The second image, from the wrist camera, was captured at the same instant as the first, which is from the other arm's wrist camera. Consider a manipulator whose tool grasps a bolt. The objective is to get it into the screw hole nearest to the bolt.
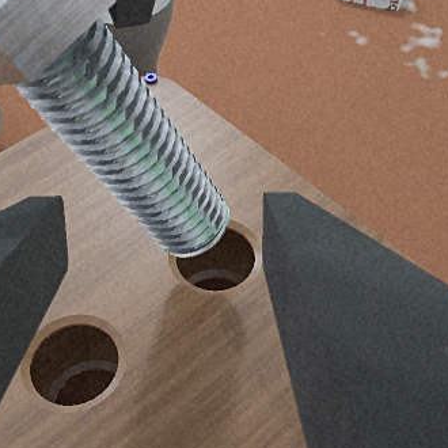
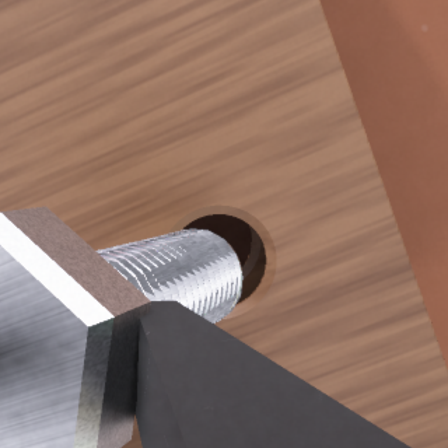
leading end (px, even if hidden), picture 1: (193, 224)
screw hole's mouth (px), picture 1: (215, 254)
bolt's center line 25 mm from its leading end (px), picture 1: (146, 165)
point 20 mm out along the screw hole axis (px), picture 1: (214, 207)
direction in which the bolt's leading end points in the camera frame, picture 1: [0.39, 0.52, 0.76]
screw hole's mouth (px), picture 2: (217, 263)
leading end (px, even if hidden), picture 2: (196, 277)
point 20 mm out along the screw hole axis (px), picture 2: (225, 283)
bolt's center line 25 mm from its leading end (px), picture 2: (150, 295)
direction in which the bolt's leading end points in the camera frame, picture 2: [0.46, -0.19, 0.87]
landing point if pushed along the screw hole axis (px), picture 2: (192, 262)
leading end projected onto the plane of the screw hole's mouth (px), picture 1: (195, 259)
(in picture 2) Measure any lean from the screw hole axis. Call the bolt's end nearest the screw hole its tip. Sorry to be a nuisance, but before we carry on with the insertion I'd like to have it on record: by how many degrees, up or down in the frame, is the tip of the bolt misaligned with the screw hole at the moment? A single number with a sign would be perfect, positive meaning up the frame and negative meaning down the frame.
-3.4°
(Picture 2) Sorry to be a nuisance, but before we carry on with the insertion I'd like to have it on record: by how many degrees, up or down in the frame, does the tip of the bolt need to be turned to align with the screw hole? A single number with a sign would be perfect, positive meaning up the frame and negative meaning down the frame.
+3.4°
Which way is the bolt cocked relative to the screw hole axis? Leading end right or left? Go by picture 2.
right
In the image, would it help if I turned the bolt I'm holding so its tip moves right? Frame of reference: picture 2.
No
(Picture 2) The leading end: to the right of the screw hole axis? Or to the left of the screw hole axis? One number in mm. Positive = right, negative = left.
-5.4
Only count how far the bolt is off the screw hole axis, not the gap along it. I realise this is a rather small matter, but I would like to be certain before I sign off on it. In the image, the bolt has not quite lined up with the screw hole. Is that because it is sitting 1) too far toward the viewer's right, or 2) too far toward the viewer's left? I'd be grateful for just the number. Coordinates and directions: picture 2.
2
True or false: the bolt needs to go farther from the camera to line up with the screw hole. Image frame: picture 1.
True
